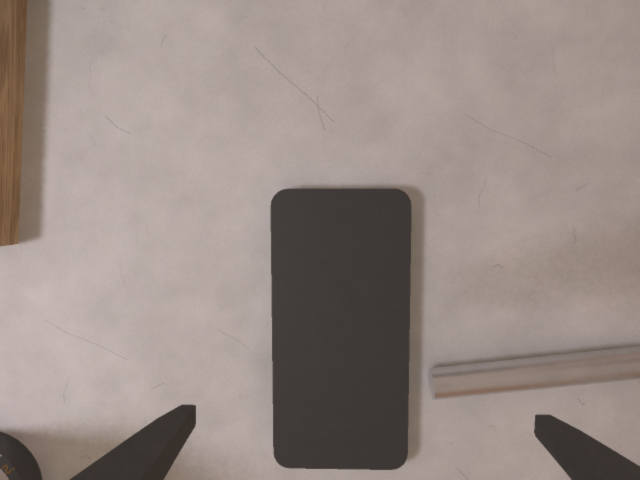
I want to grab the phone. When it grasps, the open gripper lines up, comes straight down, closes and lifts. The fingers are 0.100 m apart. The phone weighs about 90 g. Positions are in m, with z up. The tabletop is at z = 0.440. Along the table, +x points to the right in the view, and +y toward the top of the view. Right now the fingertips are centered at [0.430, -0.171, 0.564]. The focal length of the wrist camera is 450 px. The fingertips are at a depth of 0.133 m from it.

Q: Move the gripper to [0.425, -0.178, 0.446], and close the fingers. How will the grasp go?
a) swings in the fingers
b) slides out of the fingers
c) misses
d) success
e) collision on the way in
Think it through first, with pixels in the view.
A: Open fingertips: [251, 327] and [430, 332]
Their height above the table: 0.006 m
Way in: clear.
The fingers overlap it by 0.003 m from their tips.
Width at the pads: 0.075 m
Once gripped, the pads press on it head-on.
Weight: about 90 g
Center of mass: [340, 330], 0.001 m horizontally from the middle of where it's gripped
The pads can hold that.
Answer: d

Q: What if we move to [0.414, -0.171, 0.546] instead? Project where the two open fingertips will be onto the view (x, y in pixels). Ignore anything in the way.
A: [167, 388] and [462, 396]

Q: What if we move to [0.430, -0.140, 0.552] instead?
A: [205, 304] and [521, 311]

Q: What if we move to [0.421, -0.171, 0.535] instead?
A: [197, 376] and [473, 383]

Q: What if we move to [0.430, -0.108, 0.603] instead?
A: [130, 202] and [635, 210]

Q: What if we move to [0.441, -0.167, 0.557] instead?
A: [237, 392] and [562, 400]

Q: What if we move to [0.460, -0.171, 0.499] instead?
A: [309, 345] and [539, 351]

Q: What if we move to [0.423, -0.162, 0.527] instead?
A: [206, 345] and [472, 352]

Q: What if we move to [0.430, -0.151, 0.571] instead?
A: [186, 356] and [549, 365]
